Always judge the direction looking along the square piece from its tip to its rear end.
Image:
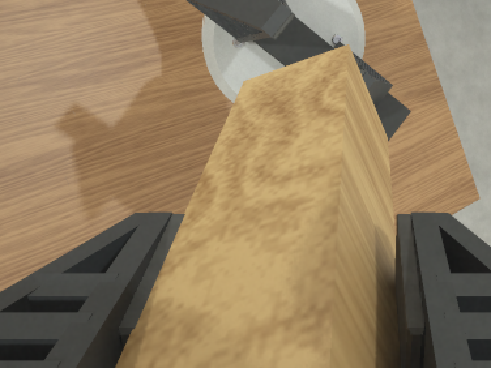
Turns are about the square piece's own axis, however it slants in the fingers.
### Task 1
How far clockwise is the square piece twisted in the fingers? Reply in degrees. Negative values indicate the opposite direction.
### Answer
21
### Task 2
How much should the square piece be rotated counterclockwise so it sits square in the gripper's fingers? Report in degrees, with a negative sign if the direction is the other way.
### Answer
21
